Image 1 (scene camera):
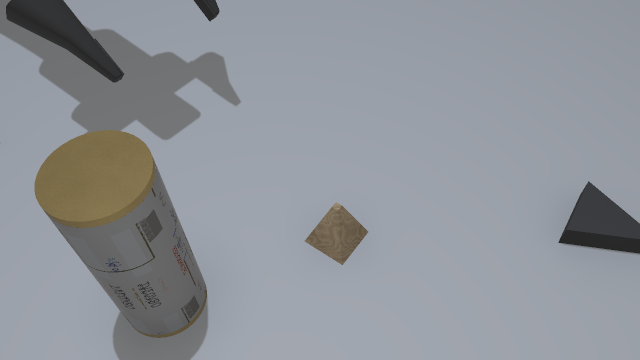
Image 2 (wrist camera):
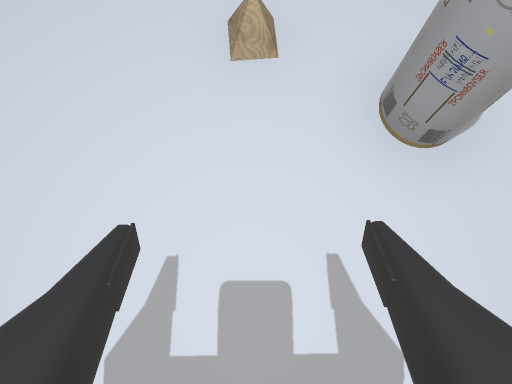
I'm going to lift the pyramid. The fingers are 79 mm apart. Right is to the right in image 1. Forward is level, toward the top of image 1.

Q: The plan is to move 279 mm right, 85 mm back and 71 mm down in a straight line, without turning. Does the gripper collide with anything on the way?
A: No
